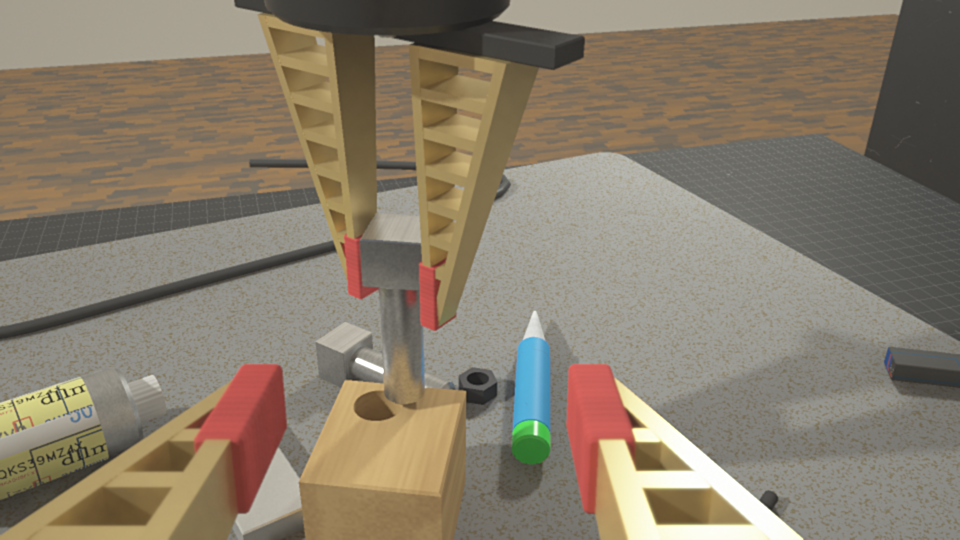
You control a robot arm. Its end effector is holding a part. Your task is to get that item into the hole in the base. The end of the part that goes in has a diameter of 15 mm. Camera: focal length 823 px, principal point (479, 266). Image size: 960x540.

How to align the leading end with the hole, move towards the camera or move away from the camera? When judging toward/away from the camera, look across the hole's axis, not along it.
towards
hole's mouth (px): (378, 405)
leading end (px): (404, 395)
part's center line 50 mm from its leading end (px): (400, 276)
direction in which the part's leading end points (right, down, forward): [-0.01, 0.88, 0.48]
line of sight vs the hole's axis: 52°
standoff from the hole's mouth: 1.7 mm
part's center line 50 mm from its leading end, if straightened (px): (400, 276)
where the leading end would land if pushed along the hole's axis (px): (404, 399)
